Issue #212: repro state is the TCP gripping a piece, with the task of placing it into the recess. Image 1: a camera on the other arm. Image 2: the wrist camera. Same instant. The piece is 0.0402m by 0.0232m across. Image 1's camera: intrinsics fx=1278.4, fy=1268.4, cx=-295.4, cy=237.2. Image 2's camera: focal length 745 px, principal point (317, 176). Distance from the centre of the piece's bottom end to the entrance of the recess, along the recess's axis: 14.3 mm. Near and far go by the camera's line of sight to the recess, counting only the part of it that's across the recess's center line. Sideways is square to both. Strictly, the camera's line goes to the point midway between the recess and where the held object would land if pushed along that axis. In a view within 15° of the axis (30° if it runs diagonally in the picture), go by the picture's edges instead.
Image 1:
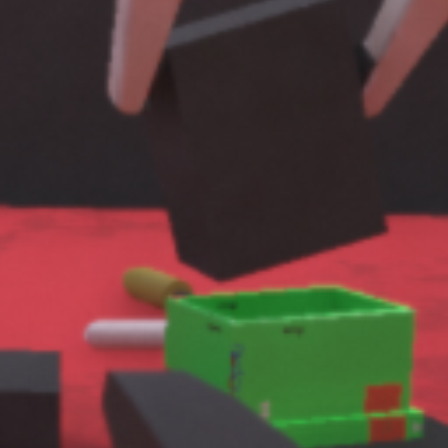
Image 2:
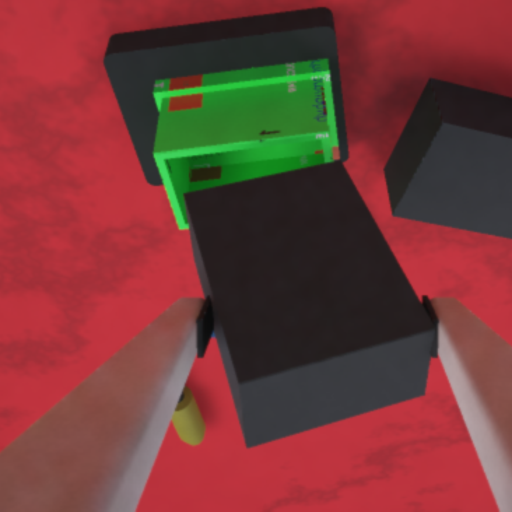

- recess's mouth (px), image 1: (286, 303)
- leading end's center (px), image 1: (279, 248)
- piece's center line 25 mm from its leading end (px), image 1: (258, 149)
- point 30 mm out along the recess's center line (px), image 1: (291, 181)
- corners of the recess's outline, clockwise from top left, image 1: (178, 298), (332, 287), (400, 308), (235, 320)
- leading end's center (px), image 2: (265, 209)
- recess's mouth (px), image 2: (250, 183)
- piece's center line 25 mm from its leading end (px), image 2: (294, 279)
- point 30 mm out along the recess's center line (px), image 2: (249, 267)
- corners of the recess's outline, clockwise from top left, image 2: (163, 159), (321, 139), (331, 206), (185, 224)
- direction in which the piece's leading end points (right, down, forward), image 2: [-0.31, -0.61, 0.72]
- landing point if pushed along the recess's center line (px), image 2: (265, 172)
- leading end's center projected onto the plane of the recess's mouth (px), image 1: (277, 307)

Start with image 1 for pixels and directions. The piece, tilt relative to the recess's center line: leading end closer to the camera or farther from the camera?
farther

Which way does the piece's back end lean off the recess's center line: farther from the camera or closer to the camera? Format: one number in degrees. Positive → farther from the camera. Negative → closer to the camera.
-8.7

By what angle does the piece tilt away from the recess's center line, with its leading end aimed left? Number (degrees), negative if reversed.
-12.3

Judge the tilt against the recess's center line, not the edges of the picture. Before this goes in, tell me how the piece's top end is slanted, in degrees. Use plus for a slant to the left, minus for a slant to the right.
+12.3°

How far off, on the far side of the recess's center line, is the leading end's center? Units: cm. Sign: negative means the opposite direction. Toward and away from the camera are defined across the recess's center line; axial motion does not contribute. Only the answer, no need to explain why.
-0.55

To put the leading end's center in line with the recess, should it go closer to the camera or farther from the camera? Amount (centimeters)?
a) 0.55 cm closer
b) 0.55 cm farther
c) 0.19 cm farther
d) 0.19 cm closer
b

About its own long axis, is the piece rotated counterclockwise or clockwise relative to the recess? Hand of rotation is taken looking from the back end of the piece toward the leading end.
clockwise

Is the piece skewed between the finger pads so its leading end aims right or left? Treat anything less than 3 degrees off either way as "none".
right

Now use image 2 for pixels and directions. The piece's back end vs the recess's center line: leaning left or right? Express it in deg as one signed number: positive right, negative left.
14.8

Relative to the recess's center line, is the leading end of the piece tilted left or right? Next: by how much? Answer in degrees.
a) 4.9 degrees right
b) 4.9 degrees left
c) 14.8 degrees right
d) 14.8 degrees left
d
